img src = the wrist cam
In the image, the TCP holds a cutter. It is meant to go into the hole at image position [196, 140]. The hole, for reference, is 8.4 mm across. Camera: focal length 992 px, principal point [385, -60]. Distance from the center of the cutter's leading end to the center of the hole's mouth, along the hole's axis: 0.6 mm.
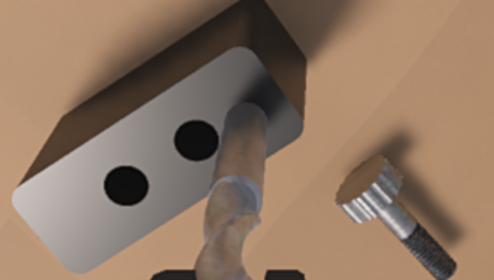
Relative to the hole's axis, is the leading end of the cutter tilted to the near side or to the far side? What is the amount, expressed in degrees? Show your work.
If it were straight, the cutter would be seen about 24° from end-on
It's seen about 17° from end-on
Its tail end leans 24 - 17 = 7° to the near side, so its leading end points to the far side
Answer: 7° to the far side

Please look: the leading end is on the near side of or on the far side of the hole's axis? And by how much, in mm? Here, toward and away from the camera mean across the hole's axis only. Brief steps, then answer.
Leading end at [245, 122], hole at [196, 140]
Gap along the axis ≈ 0.6 mm
Pushed straight in, it lands at [246, 121]
Its miss has a component of 29.5 px to the near side
Scale that way ≈ 5.07 px/mm
Offset = 29.5 / 5.07 = 5.8 mm
Answer: 5.8 mm to the near side

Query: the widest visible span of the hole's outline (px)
46

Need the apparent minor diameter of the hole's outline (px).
42

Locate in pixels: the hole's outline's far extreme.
[191, 161]

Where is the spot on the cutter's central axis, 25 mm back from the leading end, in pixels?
[239, 169]

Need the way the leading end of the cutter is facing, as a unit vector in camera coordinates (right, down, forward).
[-0.10, -0.11, 0.99]

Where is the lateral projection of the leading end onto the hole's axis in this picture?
[196, 142]
